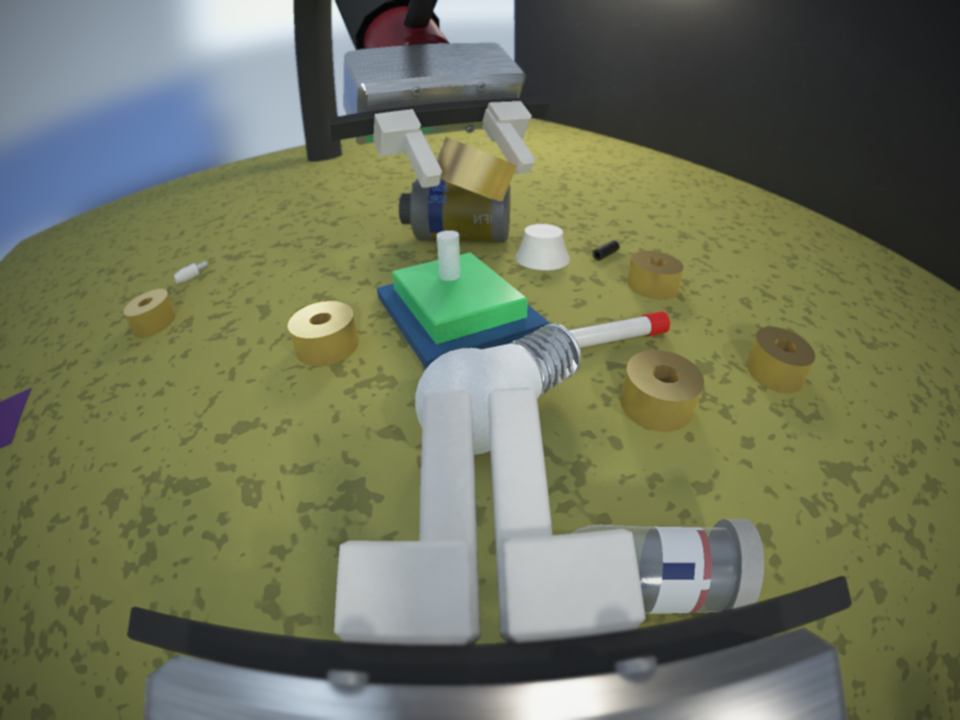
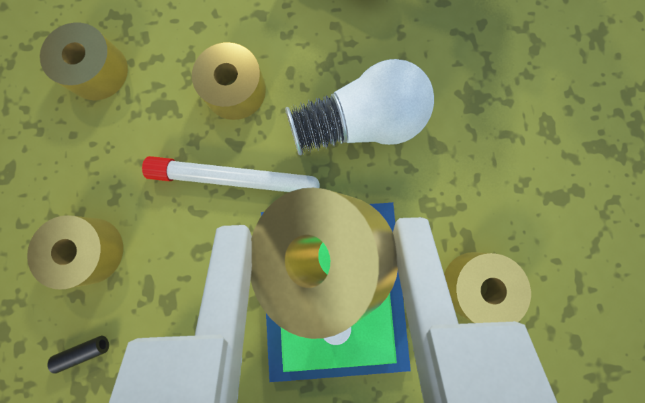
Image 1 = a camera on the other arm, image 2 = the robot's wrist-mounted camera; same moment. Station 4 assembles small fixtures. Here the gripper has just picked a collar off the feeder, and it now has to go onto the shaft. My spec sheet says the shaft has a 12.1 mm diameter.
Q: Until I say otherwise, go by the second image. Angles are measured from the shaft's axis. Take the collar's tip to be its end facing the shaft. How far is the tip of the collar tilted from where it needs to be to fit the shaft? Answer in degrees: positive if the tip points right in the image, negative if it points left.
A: +27°

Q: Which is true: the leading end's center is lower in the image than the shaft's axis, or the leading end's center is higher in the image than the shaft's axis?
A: higher

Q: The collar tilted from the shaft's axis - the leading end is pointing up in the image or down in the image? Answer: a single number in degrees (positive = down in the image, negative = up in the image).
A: -1
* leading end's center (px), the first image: [466, 186]
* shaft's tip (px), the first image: [447, 234]
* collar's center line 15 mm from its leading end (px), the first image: [479, 157]
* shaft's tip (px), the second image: [335, 328]
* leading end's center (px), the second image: [337, 256]
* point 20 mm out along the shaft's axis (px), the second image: [338, 345]
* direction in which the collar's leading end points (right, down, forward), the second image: [0.45, 0.09, 0.89]
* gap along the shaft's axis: 0.0355 m
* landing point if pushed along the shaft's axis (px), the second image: [333, 252]
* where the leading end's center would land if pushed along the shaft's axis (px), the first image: [468, 254]

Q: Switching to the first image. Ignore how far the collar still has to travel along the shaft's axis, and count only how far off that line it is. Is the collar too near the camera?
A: Yes

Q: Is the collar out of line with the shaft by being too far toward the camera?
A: Yes

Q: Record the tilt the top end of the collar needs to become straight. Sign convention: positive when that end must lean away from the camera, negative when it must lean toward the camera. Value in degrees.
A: -11°
